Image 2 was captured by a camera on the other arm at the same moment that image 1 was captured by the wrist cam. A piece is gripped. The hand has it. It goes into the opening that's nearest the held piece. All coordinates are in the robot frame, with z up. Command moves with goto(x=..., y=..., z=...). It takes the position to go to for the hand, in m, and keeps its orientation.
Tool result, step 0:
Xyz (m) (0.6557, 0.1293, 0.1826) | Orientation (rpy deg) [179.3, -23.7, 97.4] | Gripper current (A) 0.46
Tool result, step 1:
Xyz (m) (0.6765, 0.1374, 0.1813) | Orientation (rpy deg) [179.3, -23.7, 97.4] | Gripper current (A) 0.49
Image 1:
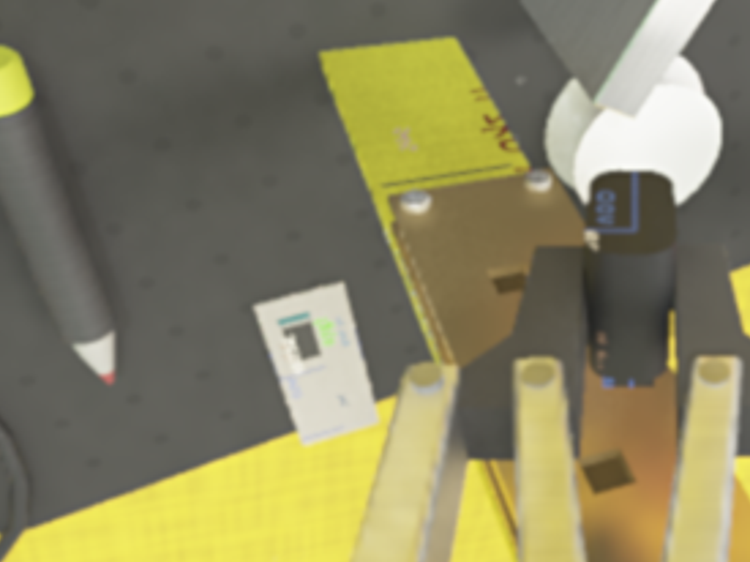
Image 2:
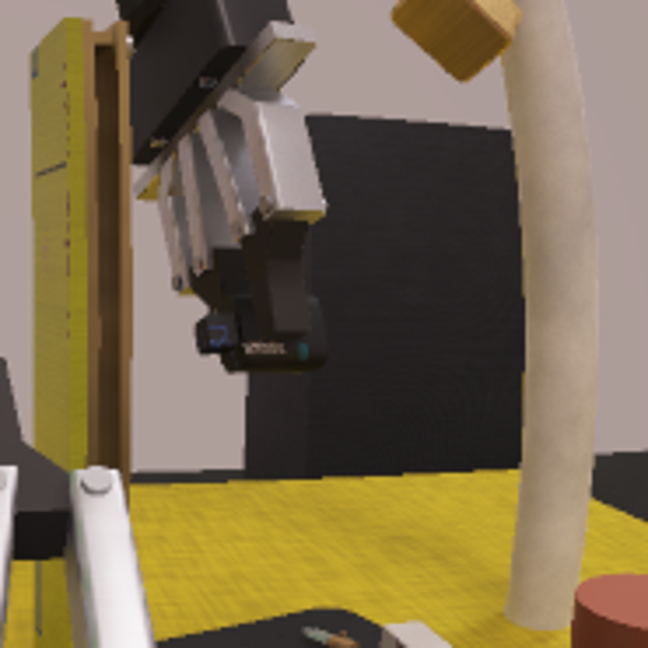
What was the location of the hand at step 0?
(0.6557, 0.1293, 0.1826)
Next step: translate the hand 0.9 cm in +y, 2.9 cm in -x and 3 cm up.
goto(x=0.6475, y=0.1464, z=0.2113)
